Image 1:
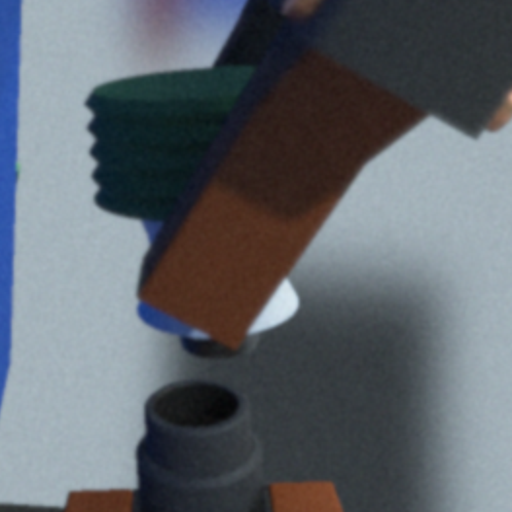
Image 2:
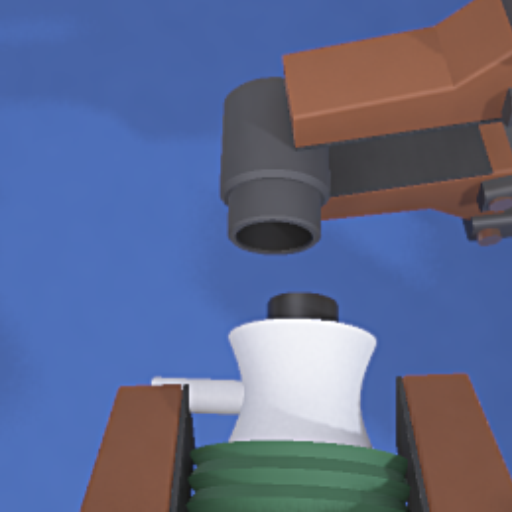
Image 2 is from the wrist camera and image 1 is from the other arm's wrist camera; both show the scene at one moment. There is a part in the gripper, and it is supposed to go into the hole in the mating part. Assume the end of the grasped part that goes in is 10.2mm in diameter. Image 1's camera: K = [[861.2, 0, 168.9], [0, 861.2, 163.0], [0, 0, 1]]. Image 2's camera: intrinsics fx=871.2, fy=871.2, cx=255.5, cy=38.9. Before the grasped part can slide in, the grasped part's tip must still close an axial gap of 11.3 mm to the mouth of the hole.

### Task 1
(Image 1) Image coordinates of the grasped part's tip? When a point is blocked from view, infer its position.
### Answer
(219, 341)
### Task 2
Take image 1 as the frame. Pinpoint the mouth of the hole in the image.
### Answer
(196, 403)
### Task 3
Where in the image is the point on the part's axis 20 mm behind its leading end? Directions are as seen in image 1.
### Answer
(209, 190)
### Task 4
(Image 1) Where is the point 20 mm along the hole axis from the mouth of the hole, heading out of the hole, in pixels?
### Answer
(190, 266)
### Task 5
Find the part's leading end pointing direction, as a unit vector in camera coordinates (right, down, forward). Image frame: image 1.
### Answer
[0.08, 0.97, 0.23]
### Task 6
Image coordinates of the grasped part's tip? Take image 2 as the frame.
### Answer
(302, 303)
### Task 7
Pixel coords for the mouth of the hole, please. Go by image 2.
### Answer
(274, 237)
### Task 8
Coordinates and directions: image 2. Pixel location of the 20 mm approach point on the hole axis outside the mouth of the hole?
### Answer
(272, 373)
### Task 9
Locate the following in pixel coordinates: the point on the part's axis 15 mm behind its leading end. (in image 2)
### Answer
(300, 416)
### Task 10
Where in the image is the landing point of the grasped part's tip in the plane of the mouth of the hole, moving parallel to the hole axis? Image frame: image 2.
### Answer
(302, 228)
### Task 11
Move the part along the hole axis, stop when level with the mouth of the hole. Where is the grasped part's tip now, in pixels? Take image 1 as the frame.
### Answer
(222, 420)
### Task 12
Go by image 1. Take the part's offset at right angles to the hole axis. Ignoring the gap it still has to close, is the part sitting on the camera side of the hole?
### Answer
Yes
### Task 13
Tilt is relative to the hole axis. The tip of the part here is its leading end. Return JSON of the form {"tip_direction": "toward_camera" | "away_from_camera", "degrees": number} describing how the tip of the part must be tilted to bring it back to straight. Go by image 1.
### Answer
{"tip_direction": "away_from_camera", "degrees": 2}
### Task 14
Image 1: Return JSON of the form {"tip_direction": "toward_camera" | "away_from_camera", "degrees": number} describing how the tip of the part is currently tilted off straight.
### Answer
{"tip_direction": "toward_camera", "degrees": 2}
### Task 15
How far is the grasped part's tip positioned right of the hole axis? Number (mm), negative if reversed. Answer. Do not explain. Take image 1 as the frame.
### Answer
3.3
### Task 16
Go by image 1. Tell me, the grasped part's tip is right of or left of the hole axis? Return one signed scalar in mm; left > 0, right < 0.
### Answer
-3.3
